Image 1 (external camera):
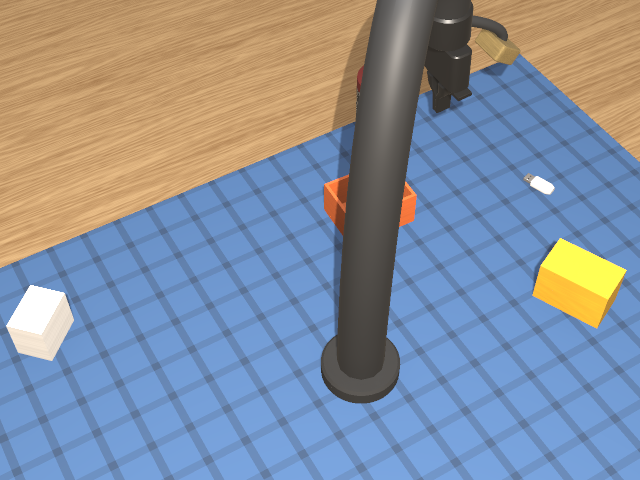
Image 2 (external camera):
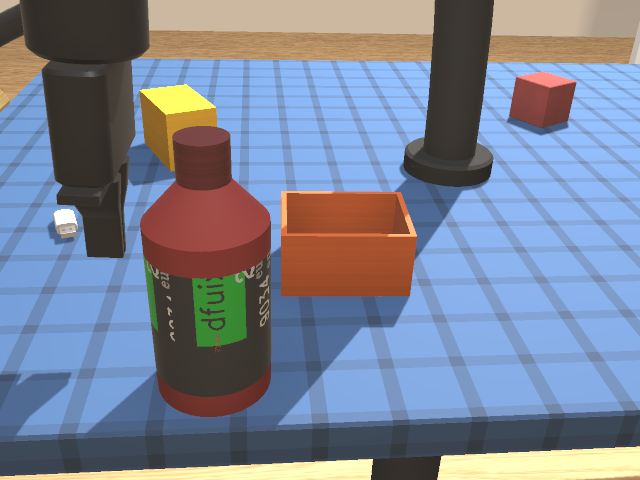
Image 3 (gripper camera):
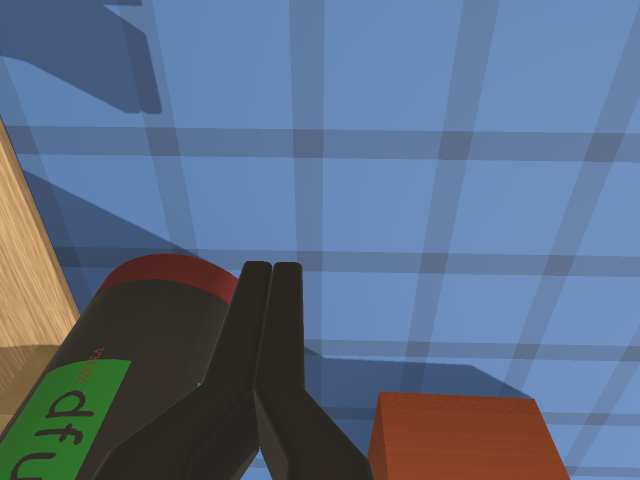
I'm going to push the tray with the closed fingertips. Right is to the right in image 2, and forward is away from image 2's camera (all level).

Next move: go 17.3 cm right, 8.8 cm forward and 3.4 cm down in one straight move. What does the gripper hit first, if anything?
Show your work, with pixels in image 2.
Path of the gripper's tip: (106, 252) to (374, 238)
Height above the table: 6.0 cm to 2.6 cm
After 2.7 cm, the body of the gripper hits the bottle at (152, 205).
Answer: The bottle
